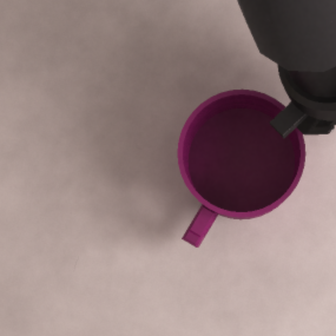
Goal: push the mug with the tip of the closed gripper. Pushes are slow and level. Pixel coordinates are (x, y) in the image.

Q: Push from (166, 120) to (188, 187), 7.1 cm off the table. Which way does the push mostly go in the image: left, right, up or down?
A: down

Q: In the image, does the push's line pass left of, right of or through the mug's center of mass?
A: Left of it

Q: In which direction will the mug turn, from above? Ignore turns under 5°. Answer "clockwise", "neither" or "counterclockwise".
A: counterclockwise
